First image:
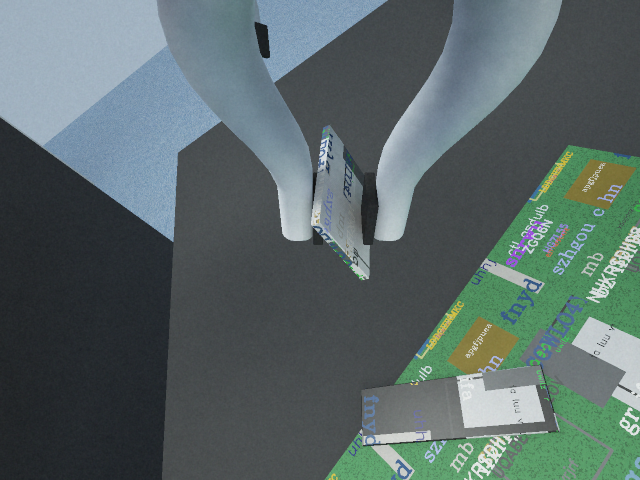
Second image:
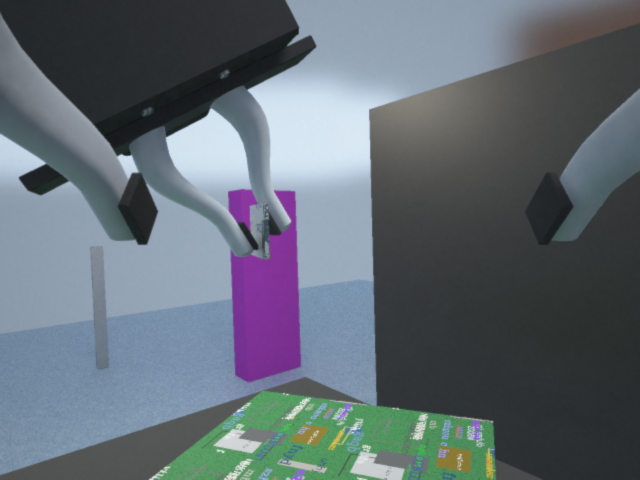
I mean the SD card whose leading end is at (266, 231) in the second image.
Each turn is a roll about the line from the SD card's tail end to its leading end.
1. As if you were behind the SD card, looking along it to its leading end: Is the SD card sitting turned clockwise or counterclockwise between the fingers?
counterclockwise
